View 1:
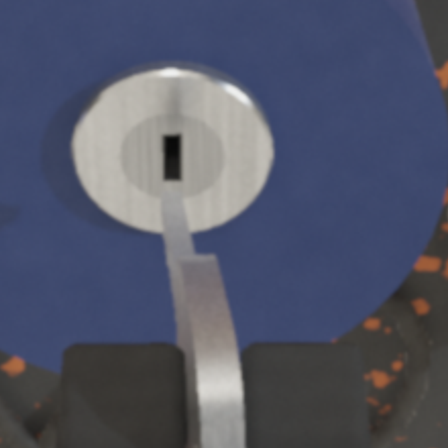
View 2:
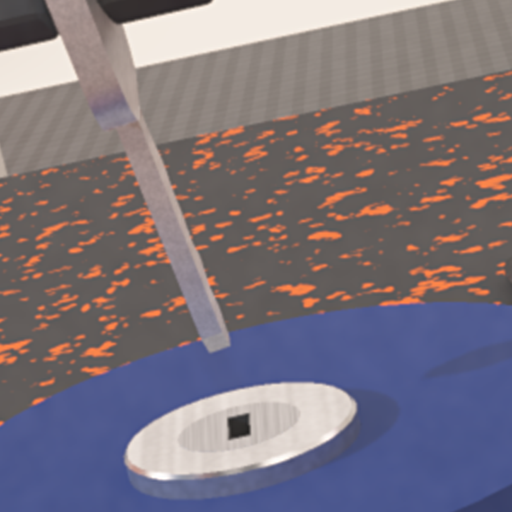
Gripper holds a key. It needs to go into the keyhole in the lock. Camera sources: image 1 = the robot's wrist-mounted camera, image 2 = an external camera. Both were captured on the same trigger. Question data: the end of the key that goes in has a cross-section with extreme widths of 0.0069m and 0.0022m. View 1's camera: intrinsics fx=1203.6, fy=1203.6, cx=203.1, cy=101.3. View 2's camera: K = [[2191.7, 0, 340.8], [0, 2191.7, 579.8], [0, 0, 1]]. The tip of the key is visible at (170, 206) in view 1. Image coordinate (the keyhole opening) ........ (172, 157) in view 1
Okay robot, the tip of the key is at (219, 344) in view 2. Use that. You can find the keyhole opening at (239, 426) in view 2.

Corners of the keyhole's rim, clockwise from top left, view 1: (161, 133), (181, 133), (182, 181), (163, 181)
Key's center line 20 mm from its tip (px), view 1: (186, 296)
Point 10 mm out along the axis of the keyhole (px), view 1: (170, 208)
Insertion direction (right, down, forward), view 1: [0.00, -0.55, 0.84]
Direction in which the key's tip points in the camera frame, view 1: [-0.11, -0.36, 0.93]
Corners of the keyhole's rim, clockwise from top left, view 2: (227, 417), (249, 412), (251, 435), (227, 441)
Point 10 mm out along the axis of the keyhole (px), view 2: (216, 335)
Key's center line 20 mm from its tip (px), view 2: (150, 171)
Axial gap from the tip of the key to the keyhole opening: 8.8 mm
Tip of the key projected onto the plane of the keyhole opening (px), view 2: (239, 424)
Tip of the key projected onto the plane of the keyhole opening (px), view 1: (172, 162)

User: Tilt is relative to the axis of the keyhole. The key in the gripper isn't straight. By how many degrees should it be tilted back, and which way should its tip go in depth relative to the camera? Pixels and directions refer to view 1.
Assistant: 12°, tip toward the camera

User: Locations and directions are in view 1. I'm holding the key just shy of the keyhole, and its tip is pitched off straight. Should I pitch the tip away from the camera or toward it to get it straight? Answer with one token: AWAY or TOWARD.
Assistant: TOWARD

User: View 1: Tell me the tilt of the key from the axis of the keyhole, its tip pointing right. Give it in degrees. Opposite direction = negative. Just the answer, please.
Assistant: -6

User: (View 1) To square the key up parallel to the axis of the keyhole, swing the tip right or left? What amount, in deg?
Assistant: 6° right

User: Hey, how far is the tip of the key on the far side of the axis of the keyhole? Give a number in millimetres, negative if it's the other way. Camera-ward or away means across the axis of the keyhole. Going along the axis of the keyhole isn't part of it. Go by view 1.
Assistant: 0.7

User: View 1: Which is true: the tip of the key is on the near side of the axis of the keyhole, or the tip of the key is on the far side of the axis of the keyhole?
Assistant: Far side

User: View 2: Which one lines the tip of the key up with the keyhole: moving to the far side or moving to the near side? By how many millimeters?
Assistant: 0.7 mm to the near side
